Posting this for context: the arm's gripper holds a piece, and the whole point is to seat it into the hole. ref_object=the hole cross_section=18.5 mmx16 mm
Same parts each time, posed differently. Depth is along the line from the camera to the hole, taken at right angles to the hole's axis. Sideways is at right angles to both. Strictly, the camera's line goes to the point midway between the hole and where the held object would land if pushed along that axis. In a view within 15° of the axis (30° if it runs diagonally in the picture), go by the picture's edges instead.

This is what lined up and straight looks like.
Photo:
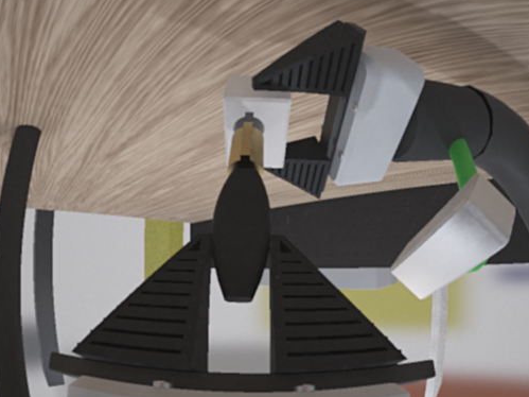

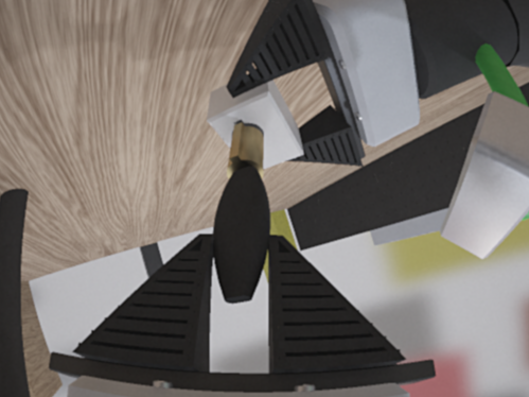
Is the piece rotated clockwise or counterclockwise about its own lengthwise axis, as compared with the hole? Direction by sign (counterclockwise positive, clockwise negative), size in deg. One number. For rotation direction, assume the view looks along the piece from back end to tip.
-2
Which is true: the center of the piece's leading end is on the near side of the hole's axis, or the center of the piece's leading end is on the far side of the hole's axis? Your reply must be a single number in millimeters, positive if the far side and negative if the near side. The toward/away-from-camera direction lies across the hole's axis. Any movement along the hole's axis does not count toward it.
0
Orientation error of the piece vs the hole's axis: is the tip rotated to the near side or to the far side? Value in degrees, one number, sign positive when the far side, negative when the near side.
+4

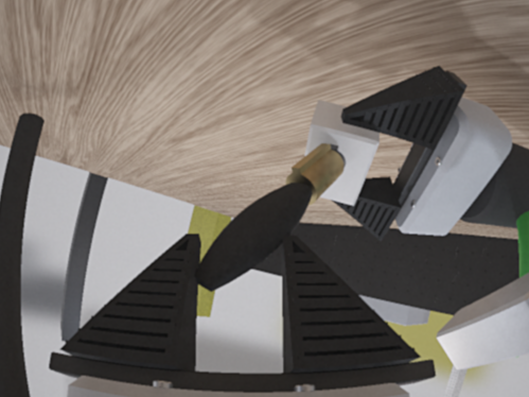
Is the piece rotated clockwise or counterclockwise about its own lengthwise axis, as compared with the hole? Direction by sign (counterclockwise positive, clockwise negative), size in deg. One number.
+25
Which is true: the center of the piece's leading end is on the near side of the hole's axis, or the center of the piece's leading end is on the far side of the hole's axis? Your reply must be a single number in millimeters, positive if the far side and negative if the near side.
-3
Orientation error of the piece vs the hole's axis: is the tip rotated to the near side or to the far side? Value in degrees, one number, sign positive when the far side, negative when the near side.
+3

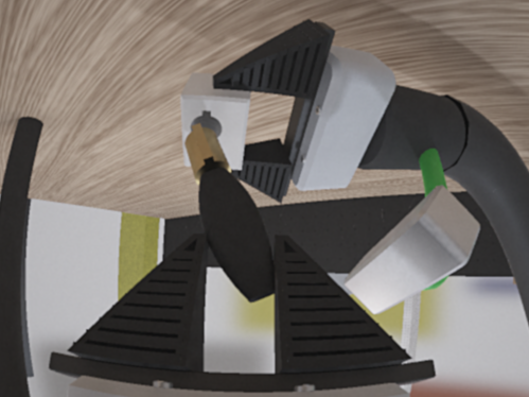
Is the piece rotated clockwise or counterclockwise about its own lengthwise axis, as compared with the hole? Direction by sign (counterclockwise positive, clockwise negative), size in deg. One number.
+13
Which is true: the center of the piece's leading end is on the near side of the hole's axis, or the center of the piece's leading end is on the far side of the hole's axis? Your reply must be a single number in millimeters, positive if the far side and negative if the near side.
+2

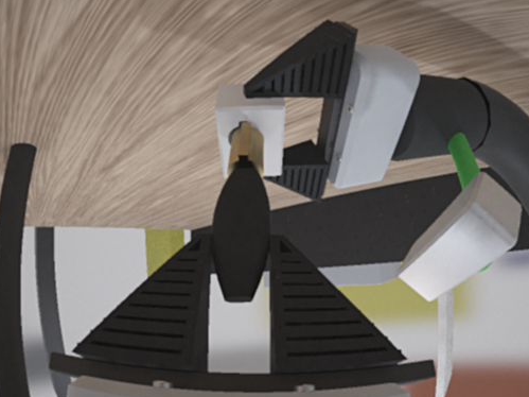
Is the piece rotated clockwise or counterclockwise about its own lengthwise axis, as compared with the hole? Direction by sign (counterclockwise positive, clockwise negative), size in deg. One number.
+2
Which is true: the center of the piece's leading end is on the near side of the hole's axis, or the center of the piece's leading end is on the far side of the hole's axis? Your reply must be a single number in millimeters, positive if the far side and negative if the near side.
-1
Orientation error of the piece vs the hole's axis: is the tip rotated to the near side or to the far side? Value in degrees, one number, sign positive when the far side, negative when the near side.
0

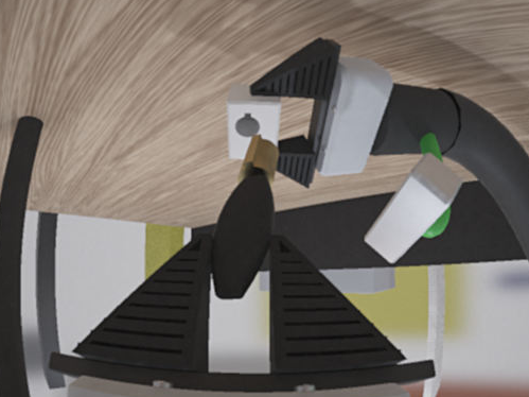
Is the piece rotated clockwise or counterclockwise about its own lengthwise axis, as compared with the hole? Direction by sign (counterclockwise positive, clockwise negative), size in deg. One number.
+20
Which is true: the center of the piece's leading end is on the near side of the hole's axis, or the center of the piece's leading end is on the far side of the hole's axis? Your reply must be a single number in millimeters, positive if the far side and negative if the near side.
-11
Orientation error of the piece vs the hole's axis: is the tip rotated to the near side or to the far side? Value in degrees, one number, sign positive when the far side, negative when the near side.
+5

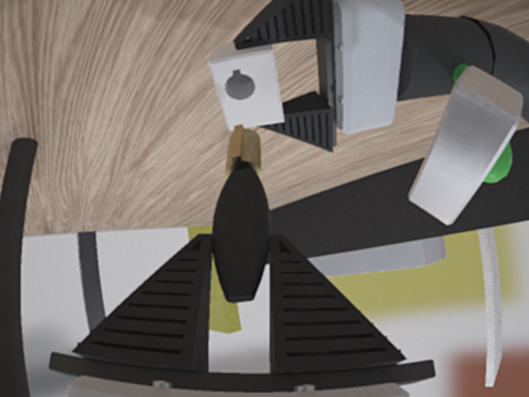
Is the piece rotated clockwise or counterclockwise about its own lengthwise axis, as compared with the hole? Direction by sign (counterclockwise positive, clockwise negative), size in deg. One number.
+5
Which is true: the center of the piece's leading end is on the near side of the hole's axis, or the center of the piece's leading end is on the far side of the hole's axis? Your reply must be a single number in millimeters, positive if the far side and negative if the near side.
+17
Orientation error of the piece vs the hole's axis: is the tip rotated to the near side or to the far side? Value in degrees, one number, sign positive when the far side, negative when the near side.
+1

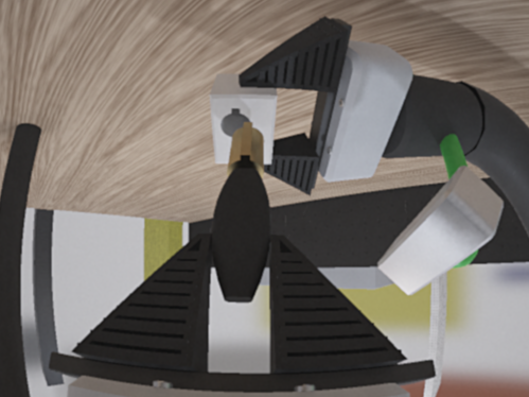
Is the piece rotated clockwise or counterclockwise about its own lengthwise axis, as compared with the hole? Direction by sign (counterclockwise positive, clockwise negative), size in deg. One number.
0
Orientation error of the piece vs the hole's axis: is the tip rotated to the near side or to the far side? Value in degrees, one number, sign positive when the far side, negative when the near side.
0
